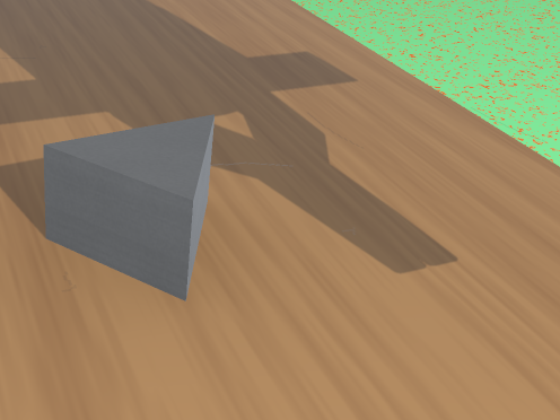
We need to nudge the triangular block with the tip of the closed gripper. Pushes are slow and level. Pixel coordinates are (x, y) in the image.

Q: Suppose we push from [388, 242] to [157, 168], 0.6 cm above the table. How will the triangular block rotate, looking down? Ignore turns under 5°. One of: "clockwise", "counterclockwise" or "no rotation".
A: counterclockwise
